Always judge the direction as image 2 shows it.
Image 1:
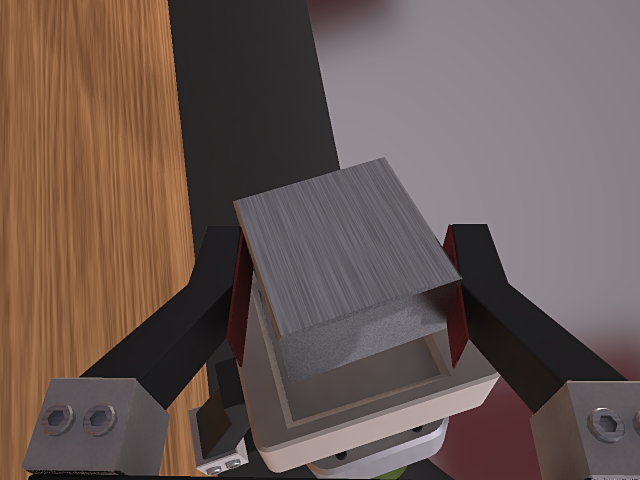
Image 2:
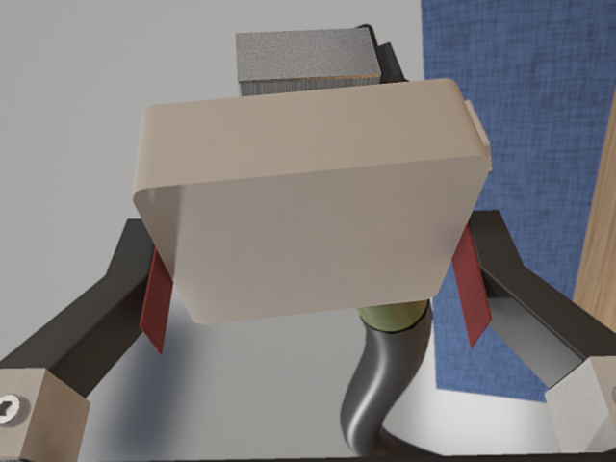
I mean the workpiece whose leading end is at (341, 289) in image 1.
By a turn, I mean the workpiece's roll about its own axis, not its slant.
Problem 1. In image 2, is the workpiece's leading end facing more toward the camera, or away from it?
toward
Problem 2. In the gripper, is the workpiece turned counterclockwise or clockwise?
clockwise
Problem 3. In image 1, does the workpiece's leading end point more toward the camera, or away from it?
away
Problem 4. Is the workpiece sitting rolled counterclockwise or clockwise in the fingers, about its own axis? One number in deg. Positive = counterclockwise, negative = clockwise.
-20.7
